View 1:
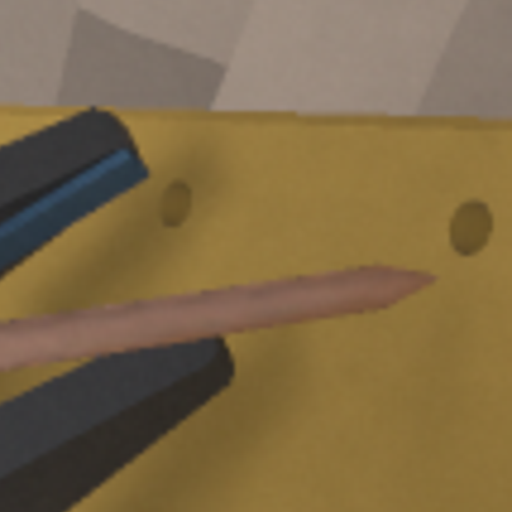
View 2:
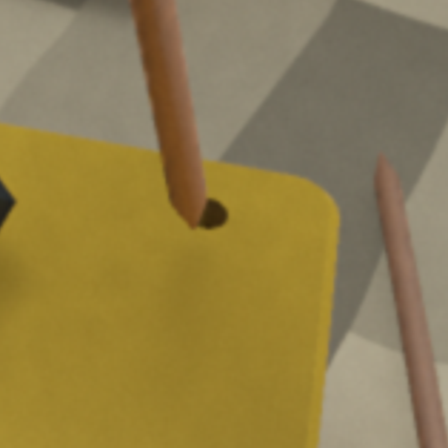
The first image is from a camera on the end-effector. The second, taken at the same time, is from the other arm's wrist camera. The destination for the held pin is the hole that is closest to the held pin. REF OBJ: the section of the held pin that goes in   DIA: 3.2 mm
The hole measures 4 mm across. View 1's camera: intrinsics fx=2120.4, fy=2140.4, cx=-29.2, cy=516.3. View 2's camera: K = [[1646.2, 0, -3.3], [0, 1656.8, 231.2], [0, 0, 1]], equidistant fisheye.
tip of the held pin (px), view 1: (435, 278)
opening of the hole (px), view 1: (470, 227)
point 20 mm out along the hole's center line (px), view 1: (273, 180)
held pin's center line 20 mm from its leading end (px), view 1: (196, 315)
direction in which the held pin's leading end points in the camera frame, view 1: [0.90, -0.17, 0.40]
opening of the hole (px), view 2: (206, 213)
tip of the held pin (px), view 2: (193, 227)
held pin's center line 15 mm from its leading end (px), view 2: (175, 124)
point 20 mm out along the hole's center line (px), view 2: (239, 28)
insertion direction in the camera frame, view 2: [-0.05, 0.71, 0.70]
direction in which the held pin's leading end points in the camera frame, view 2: [0.19, 0.52, 0.83]
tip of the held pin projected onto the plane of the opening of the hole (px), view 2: (190, 242)
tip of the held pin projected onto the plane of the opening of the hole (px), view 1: (451, 281)
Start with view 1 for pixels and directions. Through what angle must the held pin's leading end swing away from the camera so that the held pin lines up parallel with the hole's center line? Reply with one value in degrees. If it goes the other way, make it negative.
9
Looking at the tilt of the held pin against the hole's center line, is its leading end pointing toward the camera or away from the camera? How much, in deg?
9° toward
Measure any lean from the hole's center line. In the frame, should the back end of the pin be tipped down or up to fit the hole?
up
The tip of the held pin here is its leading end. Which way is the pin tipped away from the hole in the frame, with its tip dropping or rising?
rising
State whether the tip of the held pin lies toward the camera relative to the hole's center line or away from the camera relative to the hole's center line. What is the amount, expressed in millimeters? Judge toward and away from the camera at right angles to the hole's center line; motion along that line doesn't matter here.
0.5 mm away
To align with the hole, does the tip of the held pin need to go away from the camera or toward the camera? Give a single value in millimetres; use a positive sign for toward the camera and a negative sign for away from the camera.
0.5
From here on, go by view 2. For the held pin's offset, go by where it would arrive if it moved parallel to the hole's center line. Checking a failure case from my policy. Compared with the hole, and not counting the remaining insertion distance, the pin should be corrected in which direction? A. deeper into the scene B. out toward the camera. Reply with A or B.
A
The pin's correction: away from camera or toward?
Away from the camera.
